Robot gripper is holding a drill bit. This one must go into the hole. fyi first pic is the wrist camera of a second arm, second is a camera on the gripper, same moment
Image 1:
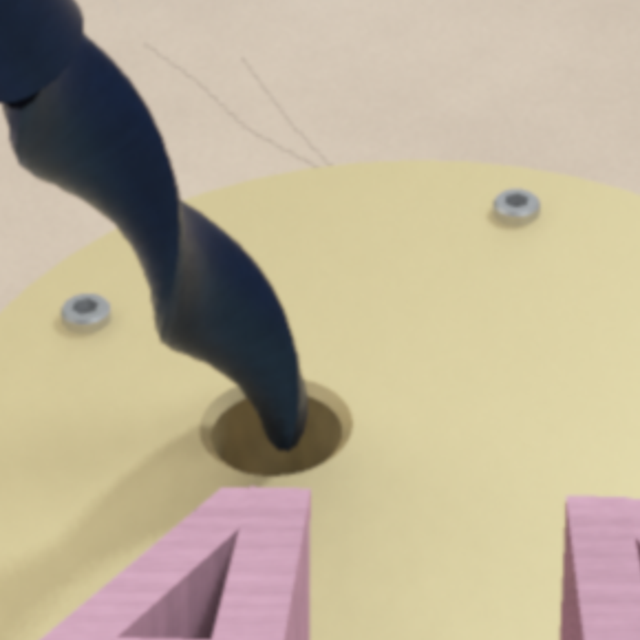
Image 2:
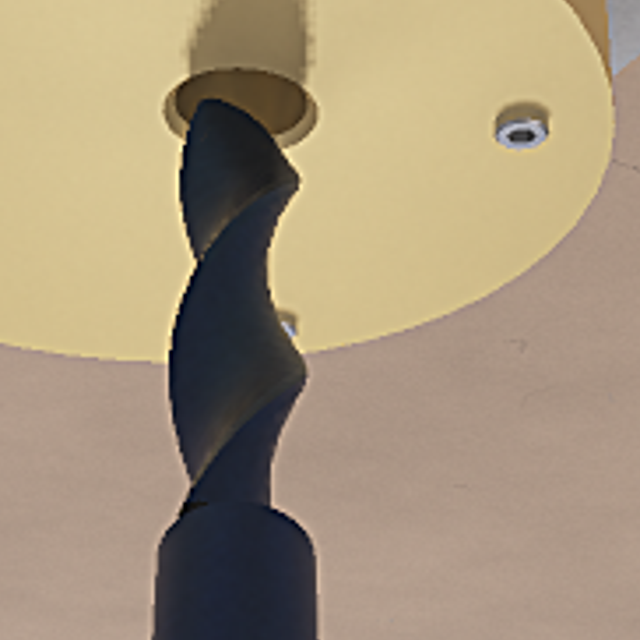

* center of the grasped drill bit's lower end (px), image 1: (283, 402)
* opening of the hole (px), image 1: (276, 425)
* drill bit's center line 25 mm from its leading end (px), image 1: (167, 247)
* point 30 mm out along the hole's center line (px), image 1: (257, 134)
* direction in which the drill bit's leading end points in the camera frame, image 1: [0.31, 0.51, 0.80]
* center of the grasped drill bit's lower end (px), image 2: (240, 138)
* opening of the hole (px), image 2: (240, 113)
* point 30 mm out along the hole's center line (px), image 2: (226, 438)
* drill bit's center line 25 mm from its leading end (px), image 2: (238, 314)
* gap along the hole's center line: 1.8 mm
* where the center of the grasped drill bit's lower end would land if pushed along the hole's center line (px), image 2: (241, 120)
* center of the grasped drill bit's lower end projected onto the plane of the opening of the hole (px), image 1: (284, 418)
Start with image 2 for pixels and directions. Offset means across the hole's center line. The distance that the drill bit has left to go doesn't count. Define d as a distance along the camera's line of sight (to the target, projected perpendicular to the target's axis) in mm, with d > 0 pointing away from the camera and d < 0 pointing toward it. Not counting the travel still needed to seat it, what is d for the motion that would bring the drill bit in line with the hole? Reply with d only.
-1.1
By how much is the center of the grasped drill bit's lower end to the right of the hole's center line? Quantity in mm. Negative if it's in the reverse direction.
0.1
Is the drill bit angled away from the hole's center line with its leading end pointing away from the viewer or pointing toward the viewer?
away
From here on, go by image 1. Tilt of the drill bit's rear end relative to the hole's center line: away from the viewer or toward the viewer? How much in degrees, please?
toward, 18 deg
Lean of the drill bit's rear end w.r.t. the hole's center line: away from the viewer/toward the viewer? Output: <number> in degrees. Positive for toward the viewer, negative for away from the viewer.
18
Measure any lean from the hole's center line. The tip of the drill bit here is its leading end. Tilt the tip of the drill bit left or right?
Left
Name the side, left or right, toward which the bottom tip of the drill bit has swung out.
right
